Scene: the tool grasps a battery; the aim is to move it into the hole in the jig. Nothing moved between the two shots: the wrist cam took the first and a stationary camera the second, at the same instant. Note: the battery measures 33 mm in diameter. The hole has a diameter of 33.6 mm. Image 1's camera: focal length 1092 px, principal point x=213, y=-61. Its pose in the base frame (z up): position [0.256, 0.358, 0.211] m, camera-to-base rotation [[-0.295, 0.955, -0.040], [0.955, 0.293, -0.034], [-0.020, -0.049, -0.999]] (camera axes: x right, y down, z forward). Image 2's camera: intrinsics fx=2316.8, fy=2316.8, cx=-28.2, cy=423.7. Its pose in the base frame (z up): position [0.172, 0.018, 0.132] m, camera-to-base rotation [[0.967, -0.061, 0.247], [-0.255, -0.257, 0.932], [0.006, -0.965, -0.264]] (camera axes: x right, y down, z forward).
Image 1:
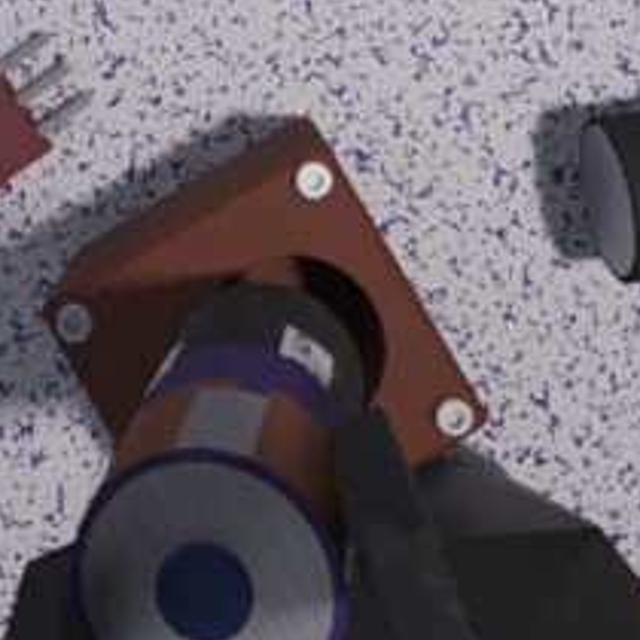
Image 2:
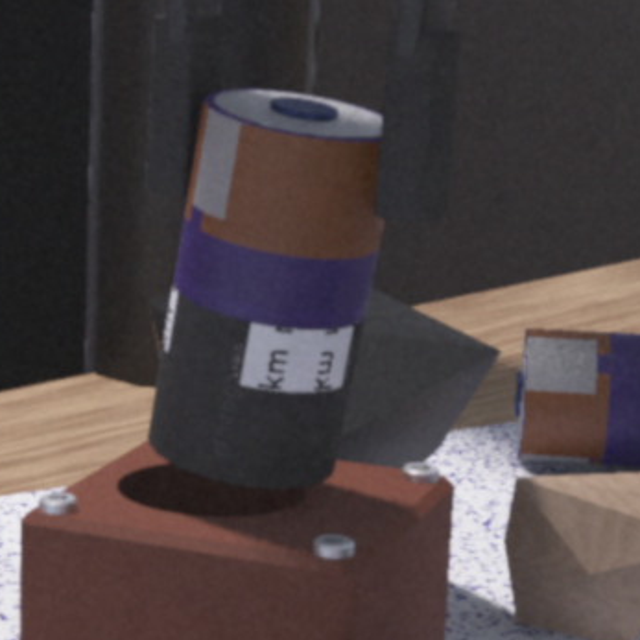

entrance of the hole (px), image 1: x=291, y=349
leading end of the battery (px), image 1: x=265, y=377
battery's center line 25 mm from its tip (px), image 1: x=246, y=445
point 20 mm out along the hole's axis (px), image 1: x=298, y=390
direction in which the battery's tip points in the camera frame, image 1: [0.16, -0.01, 0.99]
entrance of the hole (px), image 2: x=211, y=488
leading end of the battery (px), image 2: x=240, y=453
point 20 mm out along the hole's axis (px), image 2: x=215, y=378
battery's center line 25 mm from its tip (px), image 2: x=265, y=318
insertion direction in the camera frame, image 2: [-0.01, 0.96, 0.26]
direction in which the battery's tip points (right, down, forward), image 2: [-0.13, 0.93, 0.35]
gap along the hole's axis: 7.3 mm
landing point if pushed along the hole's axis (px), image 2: x=239, y=493
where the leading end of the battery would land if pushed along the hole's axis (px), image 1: x=264, y=362

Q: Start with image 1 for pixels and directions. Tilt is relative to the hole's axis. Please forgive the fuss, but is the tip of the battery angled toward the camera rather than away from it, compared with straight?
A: Yes

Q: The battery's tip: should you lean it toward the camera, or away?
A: away

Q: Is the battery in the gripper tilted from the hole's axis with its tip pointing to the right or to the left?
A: right

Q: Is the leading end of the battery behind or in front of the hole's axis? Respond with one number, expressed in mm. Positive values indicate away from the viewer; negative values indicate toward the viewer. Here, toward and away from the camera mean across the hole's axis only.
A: 1.8

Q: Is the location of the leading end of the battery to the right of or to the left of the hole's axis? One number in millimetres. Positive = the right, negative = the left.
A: -5.1

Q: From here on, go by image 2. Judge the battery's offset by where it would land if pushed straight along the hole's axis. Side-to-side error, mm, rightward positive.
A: 4.8 mm
